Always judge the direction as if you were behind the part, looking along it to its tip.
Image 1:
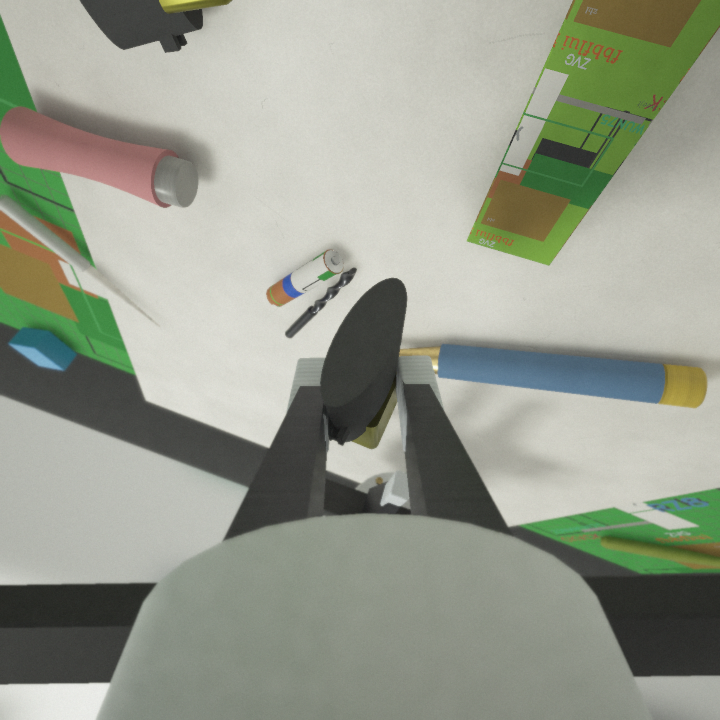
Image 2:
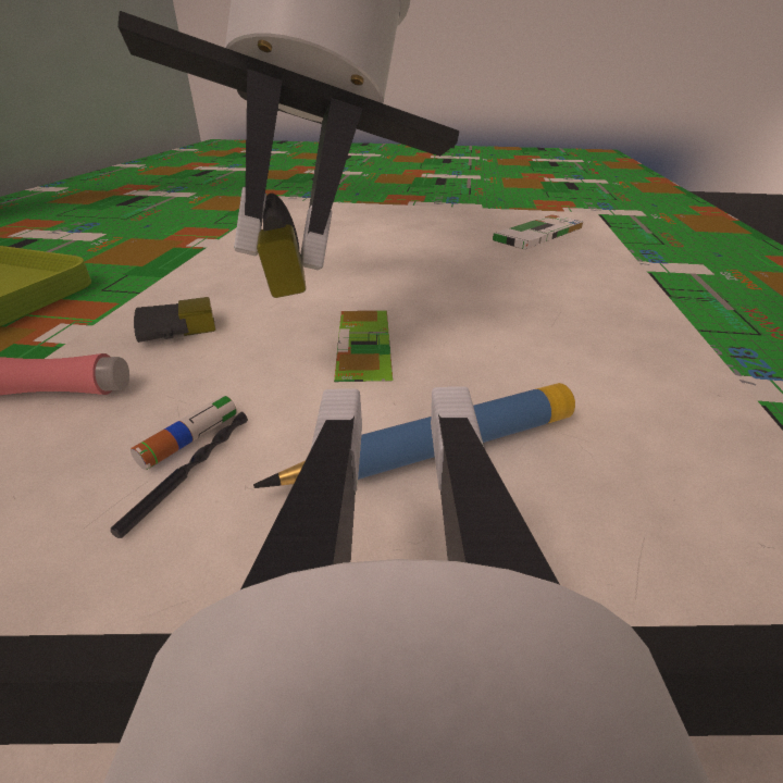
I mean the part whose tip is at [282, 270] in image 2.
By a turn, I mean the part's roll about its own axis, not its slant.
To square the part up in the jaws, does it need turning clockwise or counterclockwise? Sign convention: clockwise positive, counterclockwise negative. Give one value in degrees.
-25

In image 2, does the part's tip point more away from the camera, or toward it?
toward
